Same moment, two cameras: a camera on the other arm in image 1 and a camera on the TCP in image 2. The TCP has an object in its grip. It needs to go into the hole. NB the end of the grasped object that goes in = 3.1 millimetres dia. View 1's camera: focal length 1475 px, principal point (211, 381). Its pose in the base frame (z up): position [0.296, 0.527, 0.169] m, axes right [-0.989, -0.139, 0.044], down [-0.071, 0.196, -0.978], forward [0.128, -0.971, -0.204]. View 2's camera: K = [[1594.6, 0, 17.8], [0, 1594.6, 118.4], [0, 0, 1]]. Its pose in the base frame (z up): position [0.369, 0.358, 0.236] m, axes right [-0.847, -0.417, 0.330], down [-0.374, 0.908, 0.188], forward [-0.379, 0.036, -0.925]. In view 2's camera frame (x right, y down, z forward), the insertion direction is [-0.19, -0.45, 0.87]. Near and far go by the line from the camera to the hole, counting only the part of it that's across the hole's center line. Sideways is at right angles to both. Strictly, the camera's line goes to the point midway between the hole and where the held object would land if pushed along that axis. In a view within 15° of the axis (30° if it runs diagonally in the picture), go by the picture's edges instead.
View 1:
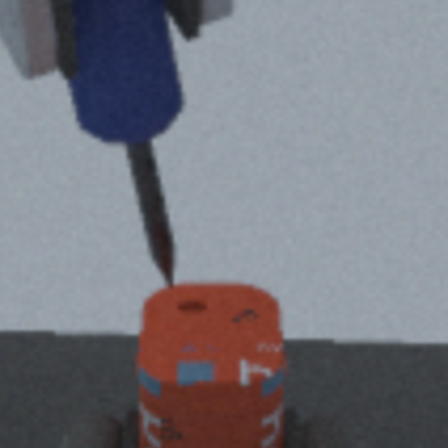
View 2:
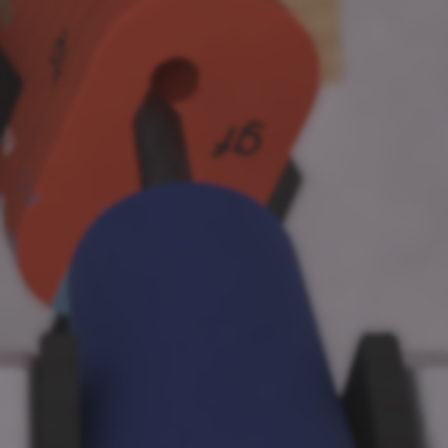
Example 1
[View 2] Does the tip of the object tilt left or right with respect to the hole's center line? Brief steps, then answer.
Tip at (151, 91)
30 mm back along its center line: (198, 370)
If it were straight, that would be at (316, 365)
The difference has a component of 102.6 px left
At about 21.05 px/mm, that's 102.6 / 21.05 = 4.9 mm
Its tail end leans asin(4.9 / 30) = 9° that way, so its tip points right
=> right
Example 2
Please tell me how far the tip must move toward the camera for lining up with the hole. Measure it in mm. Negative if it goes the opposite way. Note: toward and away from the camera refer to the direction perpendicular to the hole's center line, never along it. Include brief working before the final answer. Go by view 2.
View 2: tip at (151, 91), hole at (175, 82)
View 1: tip at (170, 287), hole at (192, 305)
Let g be the gap along the axis, d the offset away from view 2's camera, and s the offset to the right in view 2
s ≈ -1.6 mm
In view 2 it looks -0.4 mm out along the axis: 0.51 g + 0.86 d + 0.01 s = -0.4
In view 1 it looks 2.2 mm out along the axis: 0.9 g - 0.27 d + 0.34 s = 2.2
Solving: g = 2.5 mm, d = -1.9 mm
=> -1.9
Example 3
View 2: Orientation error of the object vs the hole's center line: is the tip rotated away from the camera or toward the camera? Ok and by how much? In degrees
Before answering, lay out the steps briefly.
Tip at (151, 91)
30 mm back along its center line: (198, 370)
If it were straight, that would be at (316, 365)
The difference has a component of 48.9 px toward the camera
At about 16.28 px/mm, that's 48.9 / 16.28 = 3.0 mm
Its tail end leans asin(3.0 / 30) = 6° that way, so its tip points away from the camera
=> away, 6°
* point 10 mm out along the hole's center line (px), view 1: (191, 228)
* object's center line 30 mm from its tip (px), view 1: (116, 48)
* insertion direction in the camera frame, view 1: [0.00, 0.88, 0.48]
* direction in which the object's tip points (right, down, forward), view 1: [0.18, 0.83, 0.53]
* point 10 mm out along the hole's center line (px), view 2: (221, 153)
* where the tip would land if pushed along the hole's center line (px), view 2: (140, 74)
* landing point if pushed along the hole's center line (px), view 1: (171, 306)
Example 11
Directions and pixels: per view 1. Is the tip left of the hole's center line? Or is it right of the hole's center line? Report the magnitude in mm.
left, 2.5 mm
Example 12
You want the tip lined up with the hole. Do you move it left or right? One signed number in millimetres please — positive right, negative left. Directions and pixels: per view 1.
2.5
